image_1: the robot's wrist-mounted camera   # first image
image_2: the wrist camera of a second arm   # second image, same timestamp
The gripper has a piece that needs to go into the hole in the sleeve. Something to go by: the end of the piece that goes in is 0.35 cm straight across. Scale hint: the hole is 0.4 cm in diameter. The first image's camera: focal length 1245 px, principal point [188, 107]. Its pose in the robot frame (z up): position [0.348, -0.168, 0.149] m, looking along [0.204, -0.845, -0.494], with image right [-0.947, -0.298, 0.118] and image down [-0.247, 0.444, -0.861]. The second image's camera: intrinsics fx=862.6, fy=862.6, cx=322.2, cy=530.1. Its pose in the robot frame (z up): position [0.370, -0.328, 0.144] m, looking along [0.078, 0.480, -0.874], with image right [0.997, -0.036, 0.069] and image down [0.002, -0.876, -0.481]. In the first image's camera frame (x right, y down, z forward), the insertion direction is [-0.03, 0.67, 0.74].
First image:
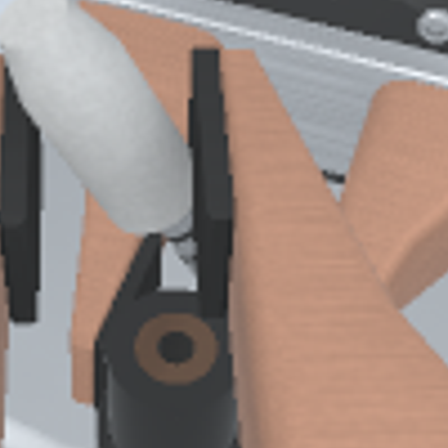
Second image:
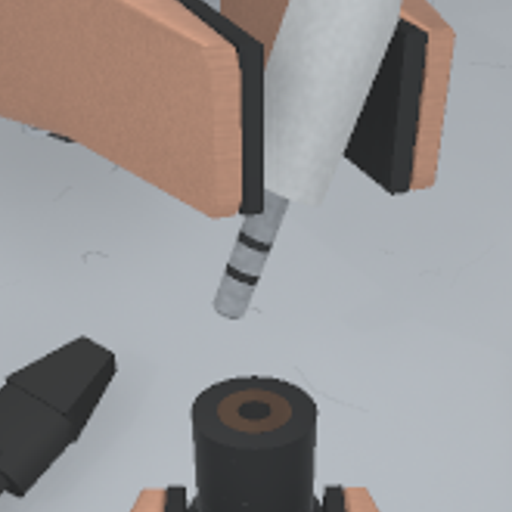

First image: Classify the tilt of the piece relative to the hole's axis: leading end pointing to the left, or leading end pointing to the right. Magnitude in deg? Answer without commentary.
24 degrees right
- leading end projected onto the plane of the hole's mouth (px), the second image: [230, 419]
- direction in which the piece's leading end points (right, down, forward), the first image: [0.38, 0.60, 0.71]
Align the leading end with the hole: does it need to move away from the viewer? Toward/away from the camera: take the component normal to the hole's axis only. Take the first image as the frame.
no
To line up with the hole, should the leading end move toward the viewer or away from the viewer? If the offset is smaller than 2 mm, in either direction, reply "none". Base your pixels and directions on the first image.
none
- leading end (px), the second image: [226, 313]
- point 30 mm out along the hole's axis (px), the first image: [183, 165]
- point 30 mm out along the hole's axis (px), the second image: [251, 145]
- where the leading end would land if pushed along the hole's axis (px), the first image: [206, 342]
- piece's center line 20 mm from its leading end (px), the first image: [127, 151]
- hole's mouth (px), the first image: [176, 347]
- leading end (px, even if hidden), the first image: [211, 269]
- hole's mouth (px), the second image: [254, 410]
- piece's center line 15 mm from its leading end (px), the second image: [280, 174]
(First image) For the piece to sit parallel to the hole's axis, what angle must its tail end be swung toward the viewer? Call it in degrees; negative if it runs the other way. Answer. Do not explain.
-3
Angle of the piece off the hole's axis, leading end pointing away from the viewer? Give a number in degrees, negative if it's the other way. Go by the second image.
-9
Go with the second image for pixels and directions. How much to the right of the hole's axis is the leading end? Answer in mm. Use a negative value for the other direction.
-3
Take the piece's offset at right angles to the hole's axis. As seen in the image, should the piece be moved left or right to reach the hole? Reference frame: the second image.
Right
